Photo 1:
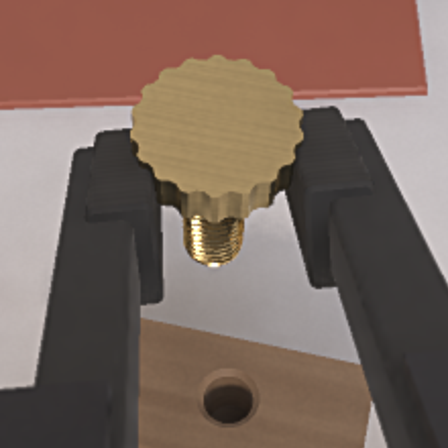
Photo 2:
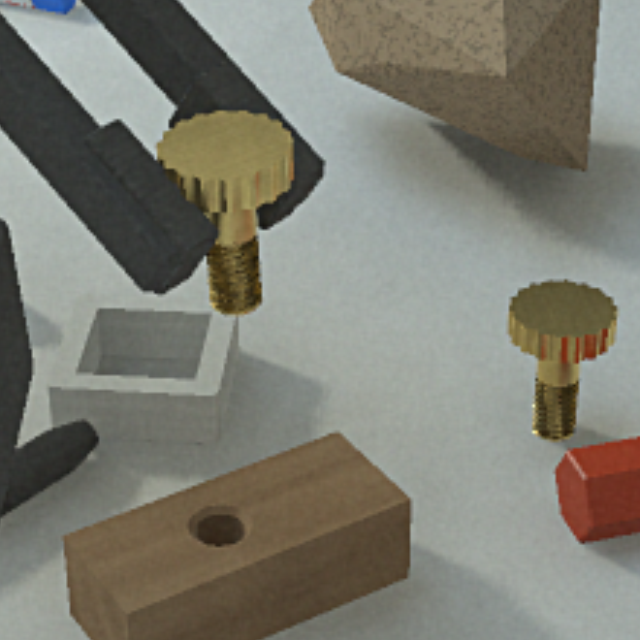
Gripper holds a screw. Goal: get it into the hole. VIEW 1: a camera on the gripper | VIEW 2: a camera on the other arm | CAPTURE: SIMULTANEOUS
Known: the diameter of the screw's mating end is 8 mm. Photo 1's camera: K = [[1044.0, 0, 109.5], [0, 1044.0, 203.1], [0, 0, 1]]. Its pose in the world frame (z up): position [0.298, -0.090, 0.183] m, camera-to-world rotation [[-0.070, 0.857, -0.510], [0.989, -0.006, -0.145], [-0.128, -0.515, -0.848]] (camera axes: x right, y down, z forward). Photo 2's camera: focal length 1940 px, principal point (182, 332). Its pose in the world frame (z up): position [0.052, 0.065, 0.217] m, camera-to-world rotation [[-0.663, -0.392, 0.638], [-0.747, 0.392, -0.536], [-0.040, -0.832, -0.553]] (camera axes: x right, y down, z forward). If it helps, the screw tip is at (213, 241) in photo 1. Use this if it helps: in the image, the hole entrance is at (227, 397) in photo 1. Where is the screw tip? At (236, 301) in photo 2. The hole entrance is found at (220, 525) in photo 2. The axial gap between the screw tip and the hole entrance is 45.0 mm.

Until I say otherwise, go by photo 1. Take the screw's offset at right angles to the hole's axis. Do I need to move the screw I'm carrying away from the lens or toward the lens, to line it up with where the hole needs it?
I need to move it toward the lens.
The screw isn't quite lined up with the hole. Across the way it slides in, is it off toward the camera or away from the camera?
away
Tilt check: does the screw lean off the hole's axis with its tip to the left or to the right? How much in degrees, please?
3° left
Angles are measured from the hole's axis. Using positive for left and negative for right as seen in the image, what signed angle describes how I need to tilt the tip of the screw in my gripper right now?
-3°
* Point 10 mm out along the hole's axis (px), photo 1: (225, 374)
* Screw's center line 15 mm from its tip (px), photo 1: (214, 180)
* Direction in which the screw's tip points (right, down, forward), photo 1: [0.07, 0.52, 0.85]
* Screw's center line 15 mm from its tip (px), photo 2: (229, 216)
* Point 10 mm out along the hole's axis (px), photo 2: (218, 476)
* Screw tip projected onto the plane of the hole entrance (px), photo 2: (243, 537)
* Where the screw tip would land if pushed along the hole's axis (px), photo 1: (224, 370)
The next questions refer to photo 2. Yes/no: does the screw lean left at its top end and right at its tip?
yes
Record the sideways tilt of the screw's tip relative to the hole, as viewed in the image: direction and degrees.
Right, 2°
